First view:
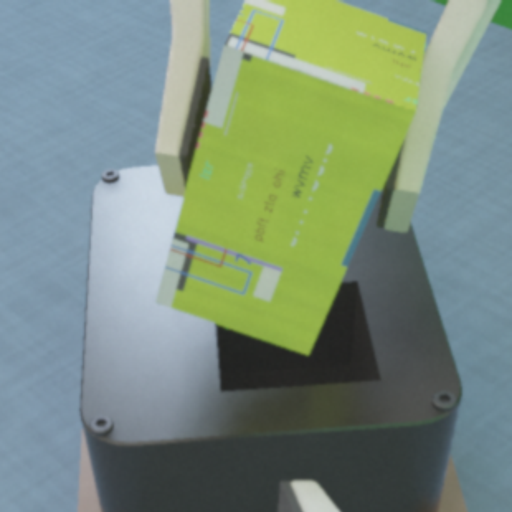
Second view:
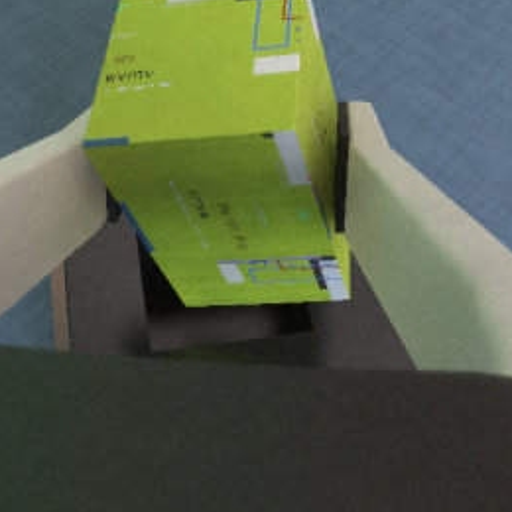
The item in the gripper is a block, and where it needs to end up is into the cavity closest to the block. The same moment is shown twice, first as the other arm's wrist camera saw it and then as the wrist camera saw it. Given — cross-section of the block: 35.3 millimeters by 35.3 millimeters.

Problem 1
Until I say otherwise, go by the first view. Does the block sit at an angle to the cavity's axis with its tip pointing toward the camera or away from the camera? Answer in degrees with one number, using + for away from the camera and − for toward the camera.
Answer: -1

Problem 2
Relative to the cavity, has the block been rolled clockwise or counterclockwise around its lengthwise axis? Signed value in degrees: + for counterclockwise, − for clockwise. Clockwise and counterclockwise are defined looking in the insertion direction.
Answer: -15

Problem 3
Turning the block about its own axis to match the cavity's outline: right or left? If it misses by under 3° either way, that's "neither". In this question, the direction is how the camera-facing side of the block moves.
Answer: Right

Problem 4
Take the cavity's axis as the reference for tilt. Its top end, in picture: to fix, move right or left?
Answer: left

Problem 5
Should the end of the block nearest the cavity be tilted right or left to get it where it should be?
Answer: right
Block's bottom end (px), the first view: (246, 283)
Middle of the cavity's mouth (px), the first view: (292, 333)
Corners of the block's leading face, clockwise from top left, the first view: (190, 219), (327, 266), (308, 355), (154, 303)
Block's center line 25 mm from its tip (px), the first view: (279, 190)
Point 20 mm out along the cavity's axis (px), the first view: (293, 265)
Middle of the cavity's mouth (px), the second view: (219, 272)
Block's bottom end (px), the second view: (270, 232)
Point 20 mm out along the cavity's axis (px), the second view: (222, 223)
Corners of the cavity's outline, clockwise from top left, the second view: (133, 216), (281, 201), (314, 330), (151, 351)
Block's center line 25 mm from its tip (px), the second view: (243, 167)
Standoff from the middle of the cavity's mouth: 15 mm
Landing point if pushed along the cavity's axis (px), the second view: (265, 269)
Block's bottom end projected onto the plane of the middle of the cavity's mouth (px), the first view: (247, 335)

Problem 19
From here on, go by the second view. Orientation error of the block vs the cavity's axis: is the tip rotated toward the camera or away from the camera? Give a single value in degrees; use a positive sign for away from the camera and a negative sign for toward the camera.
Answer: 4
